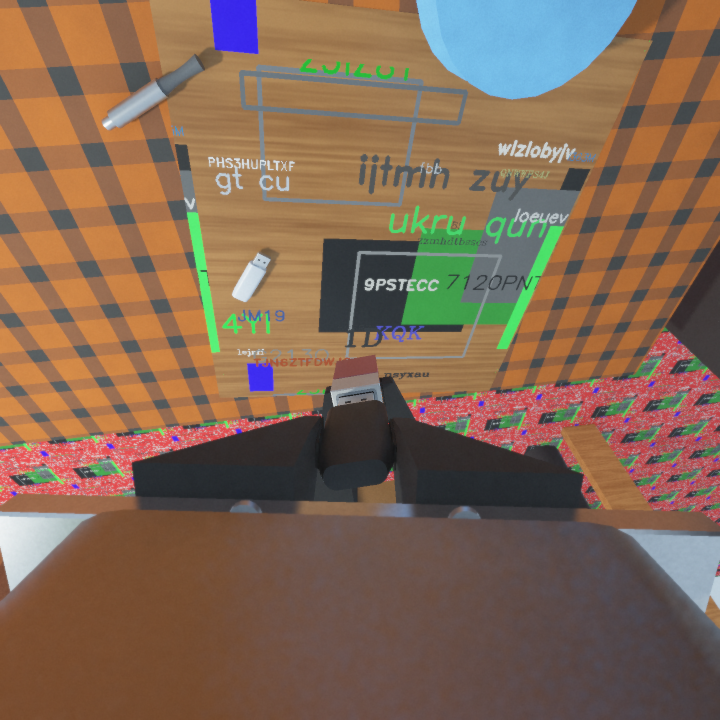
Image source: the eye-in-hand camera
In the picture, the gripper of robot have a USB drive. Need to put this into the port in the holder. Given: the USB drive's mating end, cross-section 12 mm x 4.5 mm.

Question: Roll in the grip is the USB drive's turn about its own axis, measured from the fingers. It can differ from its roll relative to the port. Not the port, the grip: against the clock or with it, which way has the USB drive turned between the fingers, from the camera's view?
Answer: against
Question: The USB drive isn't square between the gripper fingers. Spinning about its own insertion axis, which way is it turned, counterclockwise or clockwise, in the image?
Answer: counterclockwise
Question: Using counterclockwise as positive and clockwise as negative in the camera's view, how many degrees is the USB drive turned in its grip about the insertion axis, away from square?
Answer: +11°
